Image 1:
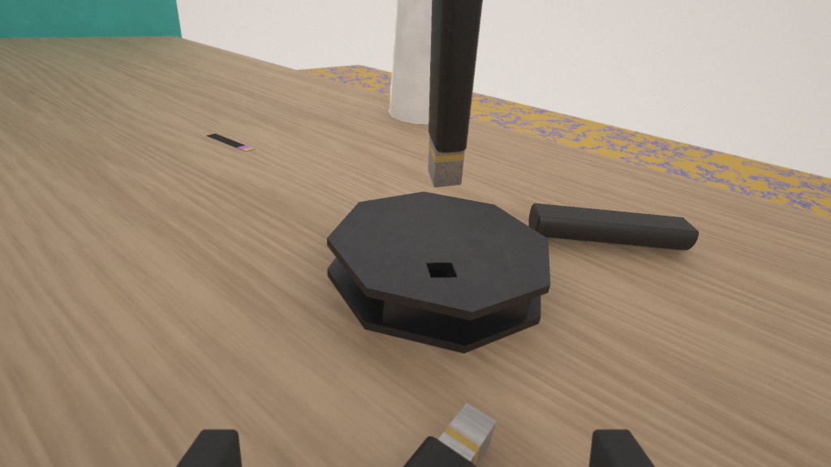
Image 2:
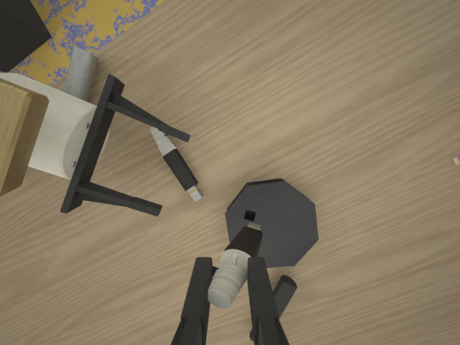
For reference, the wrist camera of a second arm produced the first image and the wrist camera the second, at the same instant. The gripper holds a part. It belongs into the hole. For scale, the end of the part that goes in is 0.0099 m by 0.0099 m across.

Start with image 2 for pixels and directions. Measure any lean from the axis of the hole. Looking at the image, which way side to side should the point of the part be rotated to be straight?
Left

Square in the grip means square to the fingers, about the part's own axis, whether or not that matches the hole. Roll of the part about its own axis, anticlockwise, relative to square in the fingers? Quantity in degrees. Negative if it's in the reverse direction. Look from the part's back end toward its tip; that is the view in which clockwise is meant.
-13

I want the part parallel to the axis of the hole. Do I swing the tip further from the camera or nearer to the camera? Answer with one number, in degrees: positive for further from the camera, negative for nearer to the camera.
-9

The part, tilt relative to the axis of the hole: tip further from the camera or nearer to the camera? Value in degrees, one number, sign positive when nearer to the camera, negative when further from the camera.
-9

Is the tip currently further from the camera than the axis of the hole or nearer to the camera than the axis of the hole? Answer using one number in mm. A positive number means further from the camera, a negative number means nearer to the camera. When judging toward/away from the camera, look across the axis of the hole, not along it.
-2.1

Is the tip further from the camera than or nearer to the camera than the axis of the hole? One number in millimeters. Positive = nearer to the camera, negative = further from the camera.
2.1

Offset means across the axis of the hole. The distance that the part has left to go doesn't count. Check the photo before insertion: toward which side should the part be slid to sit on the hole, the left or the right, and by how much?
The left, 3.8 mm

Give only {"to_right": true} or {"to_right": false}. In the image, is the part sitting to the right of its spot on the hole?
{"to_right": true}
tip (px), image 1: [444, 178]
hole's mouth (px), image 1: [441, 269]
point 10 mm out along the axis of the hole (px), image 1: [444, 247]
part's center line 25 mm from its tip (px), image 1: [448, 113]
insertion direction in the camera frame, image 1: [-0.09, 0.87, 0.49]
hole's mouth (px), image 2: [249, 215]
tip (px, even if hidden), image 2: [254, 229]
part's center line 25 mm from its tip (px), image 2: [249, 238]
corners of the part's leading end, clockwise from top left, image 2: [250, 222], [260, 225], [258, 236], [247, 233]
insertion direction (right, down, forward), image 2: [0.10, -0.14, 0.99]
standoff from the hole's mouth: 37.2 mm
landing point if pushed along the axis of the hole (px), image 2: [253, 214]
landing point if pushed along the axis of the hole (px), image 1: [432, 265]

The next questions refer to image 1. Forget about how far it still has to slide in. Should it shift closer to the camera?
Yes

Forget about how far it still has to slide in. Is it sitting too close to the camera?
No

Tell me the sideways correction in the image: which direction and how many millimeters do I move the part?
Right, 3.8 mm

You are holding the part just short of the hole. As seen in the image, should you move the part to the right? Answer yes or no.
Yes

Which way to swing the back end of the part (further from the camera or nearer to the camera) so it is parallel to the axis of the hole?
further

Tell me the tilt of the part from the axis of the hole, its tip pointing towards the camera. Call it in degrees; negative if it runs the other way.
-13
